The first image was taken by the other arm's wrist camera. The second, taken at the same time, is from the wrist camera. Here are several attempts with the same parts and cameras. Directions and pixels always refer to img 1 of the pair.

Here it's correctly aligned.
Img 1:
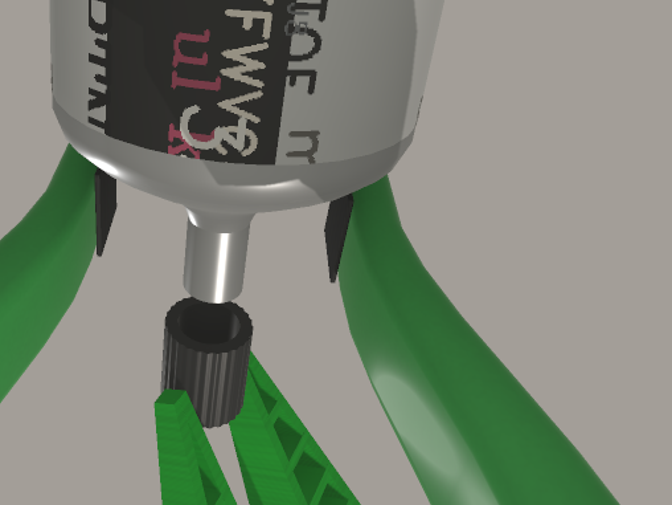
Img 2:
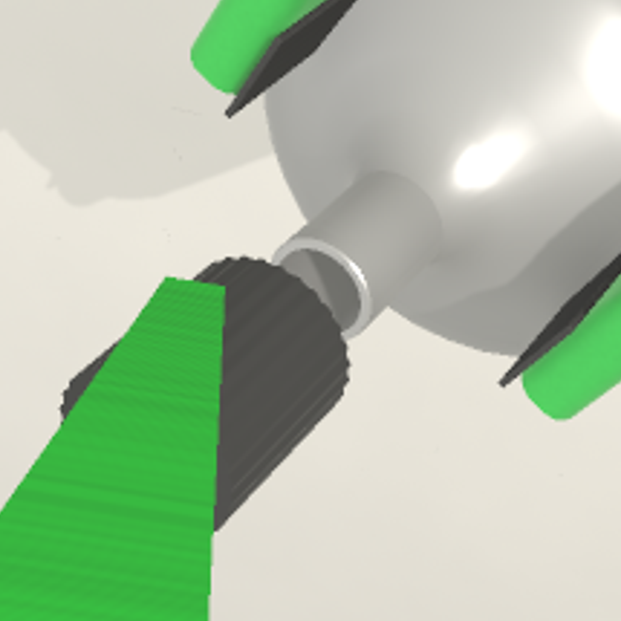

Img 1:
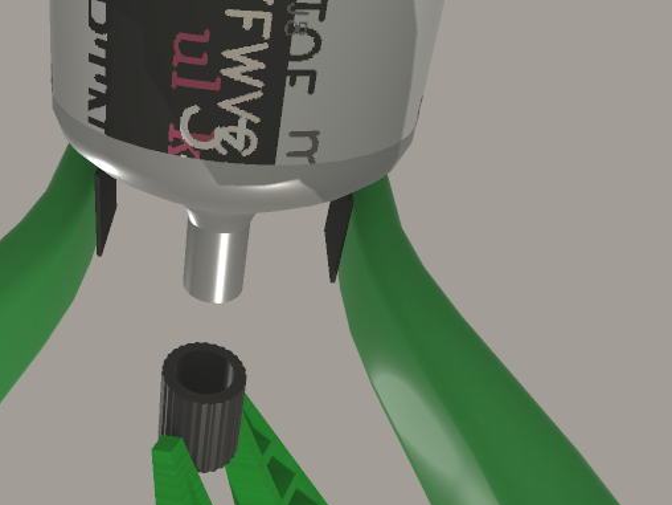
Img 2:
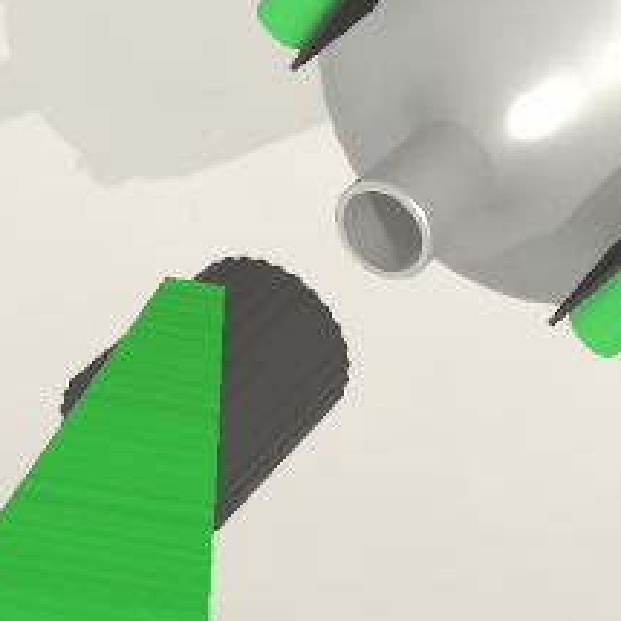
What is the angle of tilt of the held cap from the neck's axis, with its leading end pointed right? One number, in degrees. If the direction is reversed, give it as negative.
0.0
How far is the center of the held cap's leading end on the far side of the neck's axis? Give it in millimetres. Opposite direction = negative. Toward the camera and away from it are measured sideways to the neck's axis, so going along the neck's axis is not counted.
0.0
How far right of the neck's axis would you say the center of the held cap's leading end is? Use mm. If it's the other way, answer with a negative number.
0.0
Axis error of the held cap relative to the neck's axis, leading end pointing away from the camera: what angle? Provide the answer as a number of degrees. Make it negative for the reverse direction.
-0.1
